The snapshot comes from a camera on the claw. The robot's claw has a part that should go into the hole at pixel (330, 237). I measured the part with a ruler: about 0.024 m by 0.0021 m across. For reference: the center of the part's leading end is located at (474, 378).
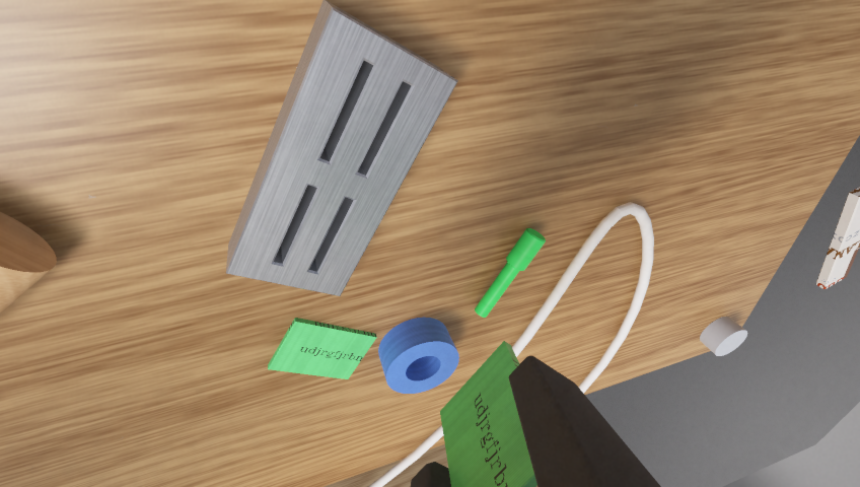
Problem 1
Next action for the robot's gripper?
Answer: Tilt the part's tail end 9 degrees to the right and 18 degrees away from the viewer, pivoting on its leading end. Turn it 10 degrees anticlockwise, as seen from its tail end. Shift the part 21 mm to the left and 24 mm toward the viewer. Then slide it straight in.
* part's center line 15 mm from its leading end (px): (488, 426)
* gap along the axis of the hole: 40 mm
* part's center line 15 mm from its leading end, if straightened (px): (502, 436)
